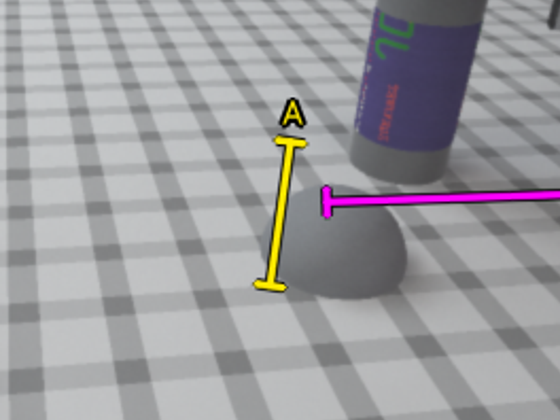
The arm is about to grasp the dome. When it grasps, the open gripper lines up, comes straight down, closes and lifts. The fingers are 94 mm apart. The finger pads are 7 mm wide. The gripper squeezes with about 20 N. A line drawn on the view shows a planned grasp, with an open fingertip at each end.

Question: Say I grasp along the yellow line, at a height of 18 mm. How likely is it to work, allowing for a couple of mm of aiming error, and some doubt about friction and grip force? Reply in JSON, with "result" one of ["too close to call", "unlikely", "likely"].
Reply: {"result": "unlikely"}
